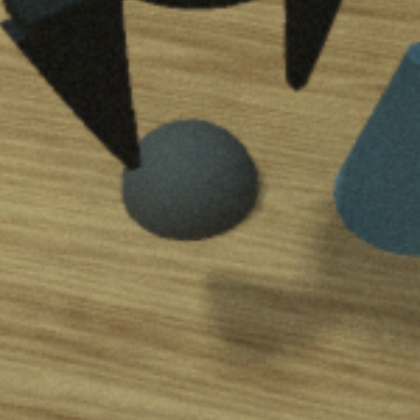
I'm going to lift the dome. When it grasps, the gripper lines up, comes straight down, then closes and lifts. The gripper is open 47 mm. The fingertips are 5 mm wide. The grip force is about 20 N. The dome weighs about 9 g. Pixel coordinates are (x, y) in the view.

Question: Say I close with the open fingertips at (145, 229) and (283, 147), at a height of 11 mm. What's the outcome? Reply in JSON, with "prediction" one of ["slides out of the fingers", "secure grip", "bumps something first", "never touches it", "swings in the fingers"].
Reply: {"prediction": "slides out of the fingers"}
